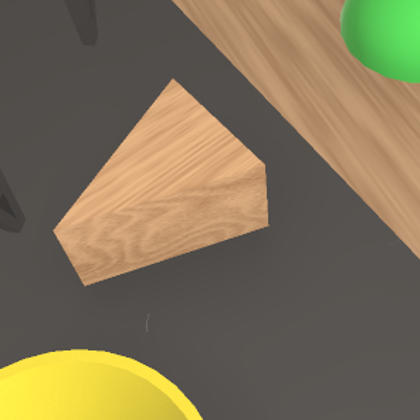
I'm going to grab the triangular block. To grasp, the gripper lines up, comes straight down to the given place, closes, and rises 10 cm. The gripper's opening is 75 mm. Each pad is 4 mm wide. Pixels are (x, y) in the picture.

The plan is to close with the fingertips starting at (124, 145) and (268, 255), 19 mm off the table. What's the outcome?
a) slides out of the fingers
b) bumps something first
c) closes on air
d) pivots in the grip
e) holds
e
